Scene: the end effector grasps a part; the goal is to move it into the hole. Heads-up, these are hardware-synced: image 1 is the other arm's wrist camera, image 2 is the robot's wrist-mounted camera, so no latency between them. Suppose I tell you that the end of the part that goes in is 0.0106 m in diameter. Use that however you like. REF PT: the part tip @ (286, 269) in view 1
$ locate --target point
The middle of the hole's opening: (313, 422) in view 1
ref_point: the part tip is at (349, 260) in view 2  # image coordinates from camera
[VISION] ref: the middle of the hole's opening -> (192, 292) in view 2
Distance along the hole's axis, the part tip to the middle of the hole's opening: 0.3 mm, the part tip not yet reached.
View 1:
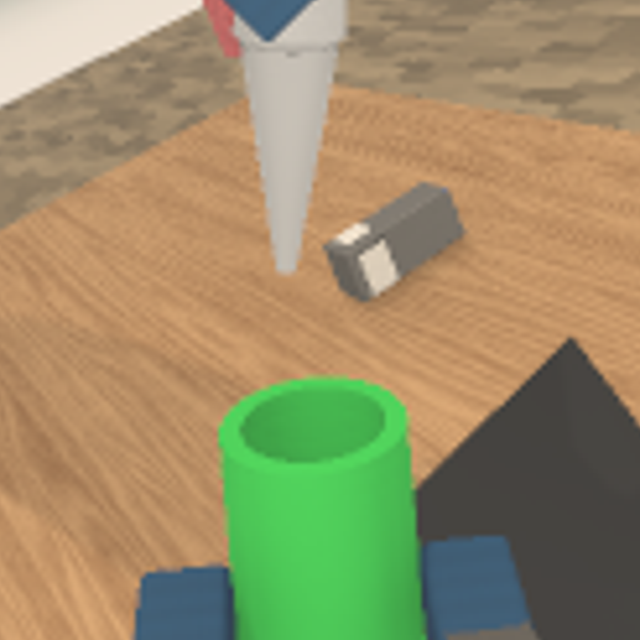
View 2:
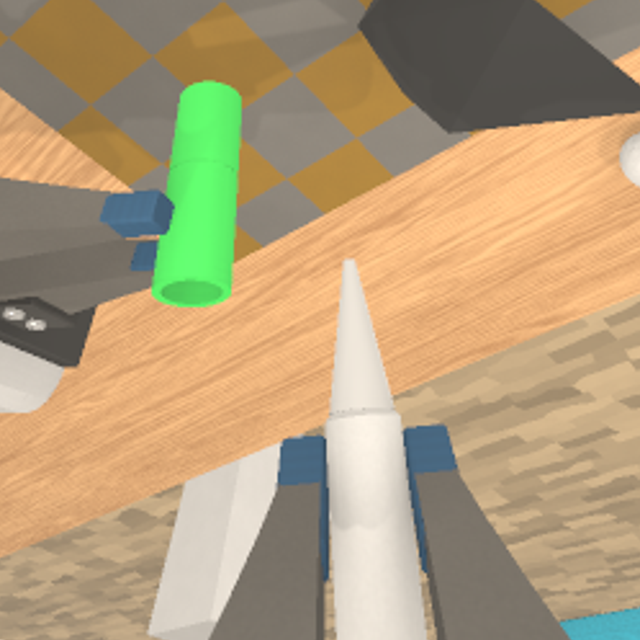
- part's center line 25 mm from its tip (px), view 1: (289, 41)
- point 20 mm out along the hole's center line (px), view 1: (292, 178)
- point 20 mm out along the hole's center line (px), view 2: (180, 406)
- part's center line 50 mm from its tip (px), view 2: (380, 622)
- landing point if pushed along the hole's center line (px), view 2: (349, 259)
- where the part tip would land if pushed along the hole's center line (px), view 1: (286, 271)
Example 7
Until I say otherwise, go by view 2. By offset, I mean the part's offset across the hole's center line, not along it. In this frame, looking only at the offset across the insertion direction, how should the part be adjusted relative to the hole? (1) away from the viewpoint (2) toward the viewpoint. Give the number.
1
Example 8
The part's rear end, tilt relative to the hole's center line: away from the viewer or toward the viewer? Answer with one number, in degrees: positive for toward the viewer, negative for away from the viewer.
-6
